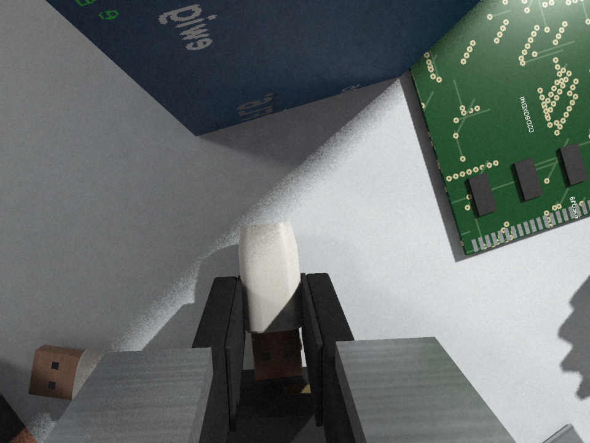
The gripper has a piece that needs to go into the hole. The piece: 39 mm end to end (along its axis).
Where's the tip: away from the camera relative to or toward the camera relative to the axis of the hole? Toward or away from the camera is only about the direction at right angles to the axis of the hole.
away
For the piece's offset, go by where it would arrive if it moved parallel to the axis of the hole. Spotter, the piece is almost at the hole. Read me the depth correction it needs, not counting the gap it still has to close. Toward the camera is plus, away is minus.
+4 mm
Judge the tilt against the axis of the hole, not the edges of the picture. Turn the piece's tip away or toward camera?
away
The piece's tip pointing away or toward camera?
toward
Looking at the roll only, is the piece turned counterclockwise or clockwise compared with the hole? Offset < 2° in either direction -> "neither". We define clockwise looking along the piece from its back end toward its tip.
neither
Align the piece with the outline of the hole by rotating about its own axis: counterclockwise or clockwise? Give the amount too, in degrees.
0°
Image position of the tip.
(279, 376)
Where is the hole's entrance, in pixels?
(310, 388)
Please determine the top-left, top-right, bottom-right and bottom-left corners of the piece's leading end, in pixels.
(255, 376), (302, 371), (303, 376), (255, 381)
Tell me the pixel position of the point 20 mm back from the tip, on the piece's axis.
(272, 296)
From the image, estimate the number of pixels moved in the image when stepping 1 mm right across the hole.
4.1
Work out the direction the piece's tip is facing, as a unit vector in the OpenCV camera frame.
[0.09, 0.99, -0.06]
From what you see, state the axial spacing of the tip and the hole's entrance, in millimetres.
2
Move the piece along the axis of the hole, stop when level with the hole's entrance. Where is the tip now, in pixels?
(279, 382)
